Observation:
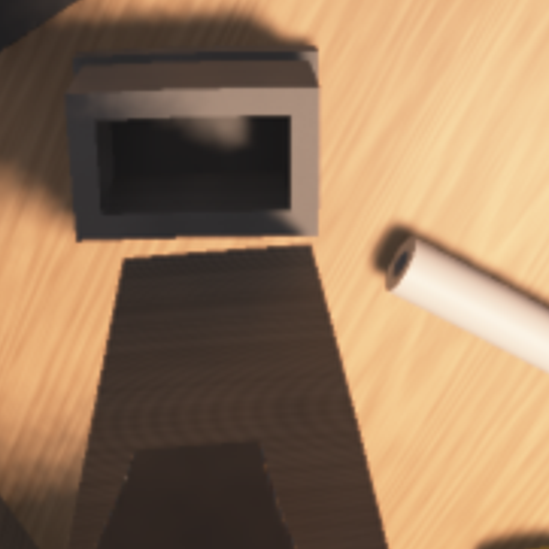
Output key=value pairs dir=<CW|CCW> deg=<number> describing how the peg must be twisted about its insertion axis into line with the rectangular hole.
dir=CW deg=3

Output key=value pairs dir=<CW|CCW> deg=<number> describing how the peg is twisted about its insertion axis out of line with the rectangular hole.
dir=CCW deg=3

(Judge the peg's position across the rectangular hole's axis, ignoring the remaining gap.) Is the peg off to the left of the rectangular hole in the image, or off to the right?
It's off to the right.

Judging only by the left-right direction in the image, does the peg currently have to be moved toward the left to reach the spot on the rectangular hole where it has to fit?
Yes

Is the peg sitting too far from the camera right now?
Yes

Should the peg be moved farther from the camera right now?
No
